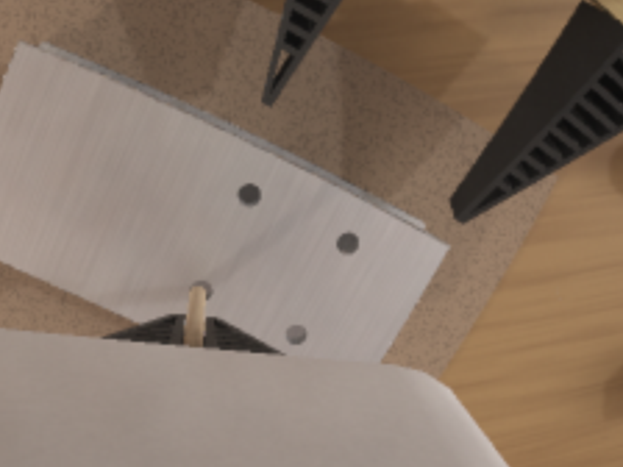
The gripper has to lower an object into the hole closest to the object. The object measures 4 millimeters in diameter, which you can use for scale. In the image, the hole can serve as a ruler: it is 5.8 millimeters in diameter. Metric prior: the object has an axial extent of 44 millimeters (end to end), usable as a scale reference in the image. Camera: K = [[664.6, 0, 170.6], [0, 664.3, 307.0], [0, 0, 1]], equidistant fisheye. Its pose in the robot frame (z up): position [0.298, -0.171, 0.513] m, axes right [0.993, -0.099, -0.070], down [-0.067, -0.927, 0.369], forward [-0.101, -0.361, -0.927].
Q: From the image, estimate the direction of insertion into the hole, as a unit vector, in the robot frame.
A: [0.00, 0.00, -1.00]
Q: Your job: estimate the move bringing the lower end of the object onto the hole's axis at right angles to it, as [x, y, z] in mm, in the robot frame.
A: [0.8, 0.1, 0.0]
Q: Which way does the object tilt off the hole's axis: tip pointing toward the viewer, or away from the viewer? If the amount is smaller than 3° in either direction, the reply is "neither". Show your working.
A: If it were straight, the object would be seen about 21° from end-on
It's seen about 20° from end-on
Its back end leans 21 - 20 = 1° toward the viewer, so its tip points away from the viewer
Answer: neither
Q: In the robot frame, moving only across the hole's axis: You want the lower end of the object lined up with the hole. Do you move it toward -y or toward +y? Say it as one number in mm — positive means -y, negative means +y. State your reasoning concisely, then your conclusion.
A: Move to the right ≈ 0.8 mm, along [0.99, -0.16, 0.00]
Move away from the viewer ≈ -0.2 mm, along [-0.16, -0.99, 0.00]
y: 0.8 × -0.16 + -0.2 × -0.99 = 0.1 mm
Answer: -0.1
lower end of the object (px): [197, 293]
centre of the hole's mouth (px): [201, 291]
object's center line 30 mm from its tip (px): [193, 343]
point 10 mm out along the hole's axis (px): [199, 305]
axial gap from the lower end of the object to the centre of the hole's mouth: 1.2 mm
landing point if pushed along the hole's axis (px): [197, 291]
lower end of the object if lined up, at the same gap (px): [200, 293]
